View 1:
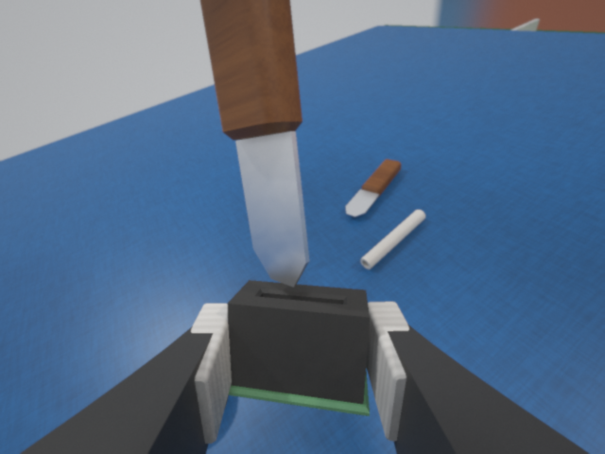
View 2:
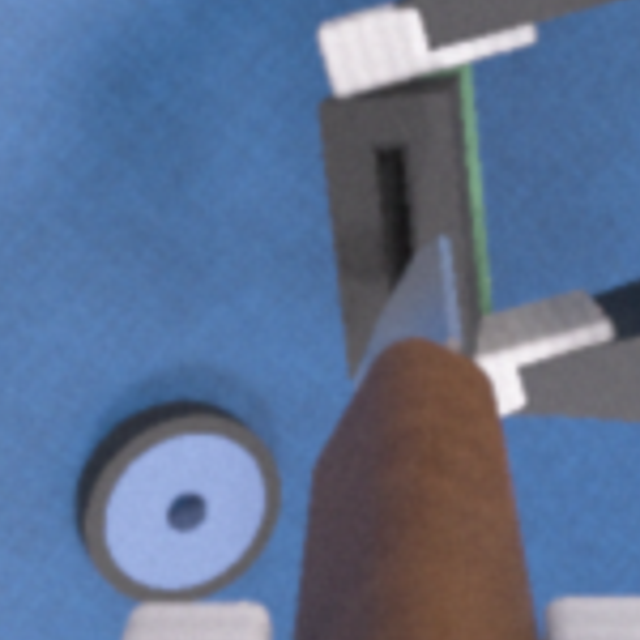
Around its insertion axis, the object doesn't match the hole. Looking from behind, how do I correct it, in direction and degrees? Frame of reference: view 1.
Counter-clockwise by 34°

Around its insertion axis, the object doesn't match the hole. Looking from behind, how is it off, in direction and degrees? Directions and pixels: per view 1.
Clockwise by 34°

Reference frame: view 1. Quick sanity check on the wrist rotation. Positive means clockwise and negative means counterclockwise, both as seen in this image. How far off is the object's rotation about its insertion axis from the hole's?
34°

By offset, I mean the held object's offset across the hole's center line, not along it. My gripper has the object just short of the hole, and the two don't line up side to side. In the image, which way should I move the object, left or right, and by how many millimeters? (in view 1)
Right, 4.9 mm

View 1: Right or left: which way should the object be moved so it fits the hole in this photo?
right

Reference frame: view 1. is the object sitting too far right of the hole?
no

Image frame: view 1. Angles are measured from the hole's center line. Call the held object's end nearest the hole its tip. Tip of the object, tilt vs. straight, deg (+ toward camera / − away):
-4°

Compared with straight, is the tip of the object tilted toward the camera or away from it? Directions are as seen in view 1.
The tip is tilted 4° away from the camera.

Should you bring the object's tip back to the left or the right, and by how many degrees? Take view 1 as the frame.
The left, 7°

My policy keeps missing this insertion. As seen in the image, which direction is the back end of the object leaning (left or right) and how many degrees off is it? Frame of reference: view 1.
Left, 7 degrees
